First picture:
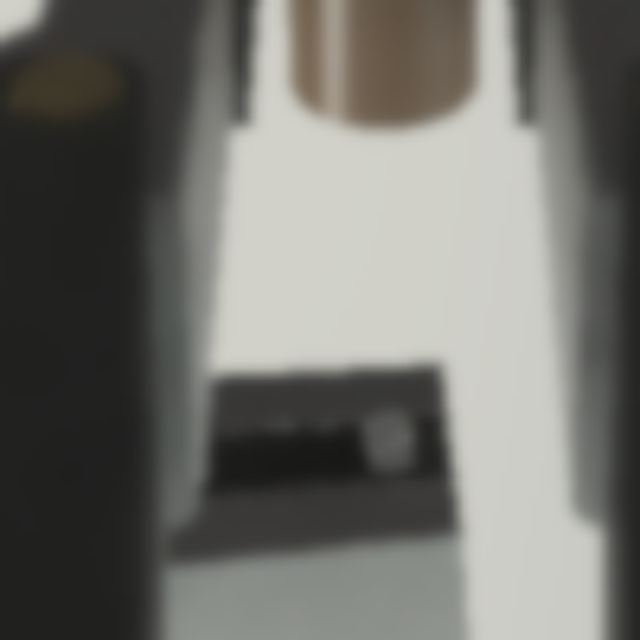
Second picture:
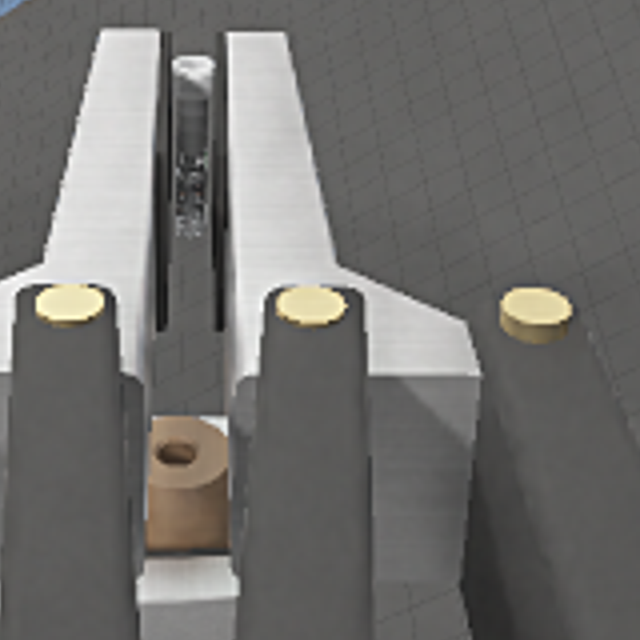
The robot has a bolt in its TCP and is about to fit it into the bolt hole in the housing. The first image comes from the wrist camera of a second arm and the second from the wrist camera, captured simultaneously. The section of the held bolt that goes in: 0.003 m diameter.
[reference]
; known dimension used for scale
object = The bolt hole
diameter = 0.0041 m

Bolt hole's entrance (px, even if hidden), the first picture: (383, 77)
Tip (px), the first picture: (390, 425)
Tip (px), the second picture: (191, 230)
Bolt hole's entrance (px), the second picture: (177, 451)
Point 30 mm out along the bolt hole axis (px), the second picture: (180, 210)
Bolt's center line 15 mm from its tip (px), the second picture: (192, 91)
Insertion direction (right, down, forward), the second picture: [-0.03, 0.87, 0.49]
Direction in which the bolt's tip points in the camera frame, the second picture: [-0.02, 0.90, 0.44]
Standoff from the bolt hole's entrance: 27.5 mm
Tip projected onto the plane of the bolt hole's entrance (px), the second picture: (187, 448)
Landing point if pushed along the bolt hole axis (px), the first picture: (390, 68)
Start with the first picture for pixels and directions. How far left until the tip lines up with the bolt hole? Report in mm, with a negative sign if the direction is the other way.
0.4
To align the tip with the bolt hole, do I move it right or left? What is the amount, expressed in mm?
Left, 0.4 mm
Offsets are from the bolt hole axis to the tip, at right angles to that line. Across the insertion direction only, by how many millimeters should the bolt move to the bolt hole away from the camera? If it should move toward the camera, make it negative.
-1.1 mm
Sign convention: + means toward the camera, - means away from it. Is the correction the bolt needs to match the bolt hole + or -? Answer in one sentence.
The correction is +.
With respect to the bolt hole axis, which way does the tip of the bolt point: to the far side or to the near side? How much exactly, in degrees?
Unclear from this view: probably between 7° to the near side and 27° to the far side. A closer look or another angle would help.
